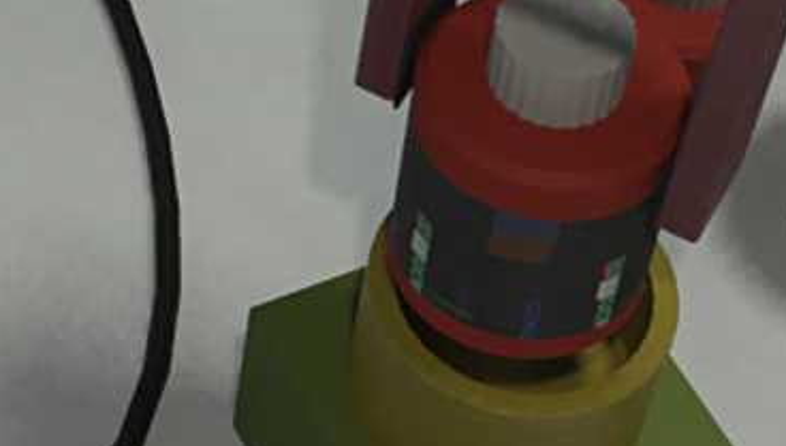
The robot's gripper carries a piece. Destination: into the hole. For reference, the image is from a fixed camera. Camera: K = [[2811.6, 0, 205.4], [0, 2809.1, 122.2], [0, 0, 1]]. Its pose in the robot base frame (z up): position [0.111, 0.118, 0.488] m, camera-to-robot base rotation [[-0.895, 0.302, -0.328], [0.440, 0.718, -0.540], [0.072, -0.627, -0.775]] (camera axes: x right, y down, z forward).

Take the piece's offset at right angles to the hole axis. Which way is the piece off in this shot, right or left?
It's off to the left.
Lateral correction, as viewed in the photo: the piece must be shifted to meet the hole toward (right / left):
Right
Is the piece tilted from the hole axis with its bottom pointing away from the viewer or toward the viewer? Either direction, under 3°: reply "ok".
ok
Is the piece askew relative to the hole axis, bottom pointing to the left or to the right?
Right
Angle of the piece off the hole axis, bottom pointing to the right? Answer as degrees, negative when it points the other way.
2
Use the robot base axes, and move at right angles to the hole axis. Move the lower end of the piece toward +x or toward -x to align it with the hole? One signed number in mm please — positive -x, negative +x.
2
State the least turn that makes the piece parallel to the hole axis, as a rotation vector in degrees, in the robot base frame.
[-3, 0, 0]
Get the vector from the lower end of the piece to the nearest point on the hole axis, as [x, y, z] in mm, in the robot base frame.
[-2.2, 1.4, 0.0]
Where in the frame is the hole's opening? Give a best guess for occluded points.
(523, 284)
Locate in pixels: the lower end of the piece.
(515, 261)
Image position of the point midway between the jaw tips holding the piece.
(545, 127)
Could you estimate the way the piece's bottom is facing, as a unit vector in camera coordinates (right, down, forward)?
[-0.05, 0.66, 0.75]
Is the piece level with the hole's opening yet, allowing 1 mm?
No
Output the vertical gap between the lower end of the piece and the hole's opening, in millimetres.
6 mm
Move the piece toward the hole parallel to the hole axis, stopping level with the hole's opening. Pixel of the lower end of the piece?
(509, 282)
